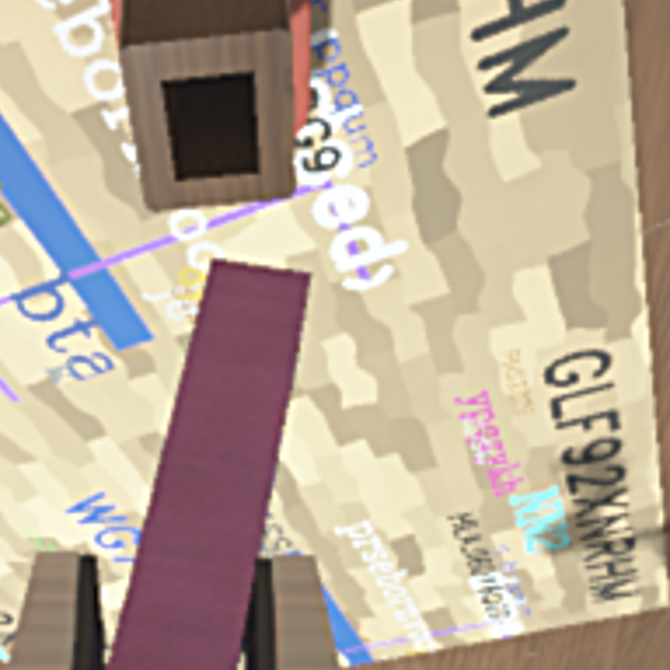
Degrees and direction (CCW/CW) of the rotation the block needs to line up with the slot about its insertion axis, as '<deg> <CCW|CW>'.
7 CCW
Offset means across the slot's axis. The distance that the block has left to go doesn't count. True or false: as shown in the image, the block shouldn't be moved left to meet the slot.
False
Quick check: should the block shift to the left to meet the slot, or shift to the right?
It should shift to the left.
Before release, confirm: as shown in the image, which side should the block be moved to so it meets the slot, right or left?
Left
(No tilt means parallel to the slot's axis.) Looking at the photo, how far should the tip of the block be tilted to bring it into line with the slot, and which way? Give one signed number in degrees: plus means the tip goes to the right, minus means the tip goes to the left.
-11°
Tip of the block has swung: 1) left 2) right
2
